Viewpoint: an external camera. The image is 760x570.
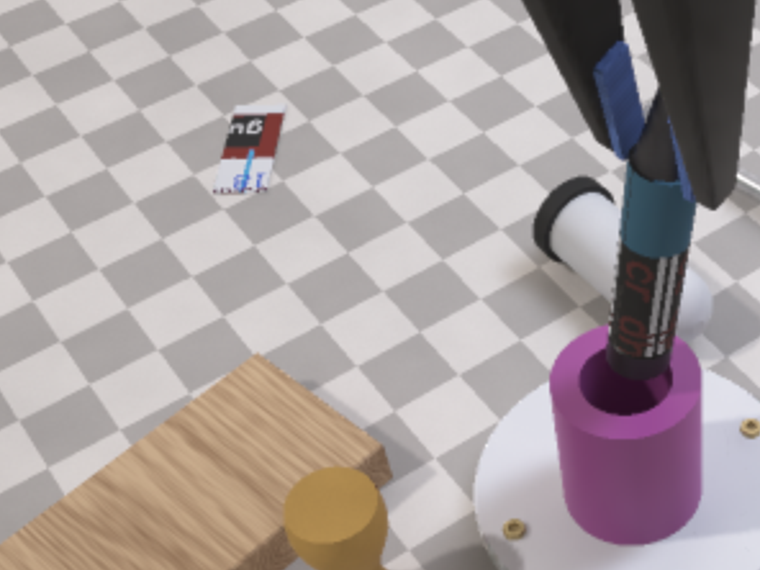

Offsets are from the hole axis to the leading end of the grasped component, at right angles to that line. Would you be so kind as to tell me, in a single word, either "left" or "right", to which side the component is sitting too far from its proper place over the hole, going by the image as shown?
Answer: right
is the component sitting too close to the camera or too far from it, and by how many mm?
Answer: too far from the camera, 1.3 mm
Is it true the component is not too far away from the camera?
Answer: No
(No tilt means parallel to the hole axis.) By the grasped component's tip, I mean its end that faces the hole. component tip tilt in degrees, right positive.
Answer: -7
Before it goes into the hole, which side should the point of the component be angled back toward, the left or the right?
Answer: It should be angled back toward the right.
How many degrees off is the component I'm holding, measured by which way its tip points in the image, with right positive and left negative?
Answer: -7°
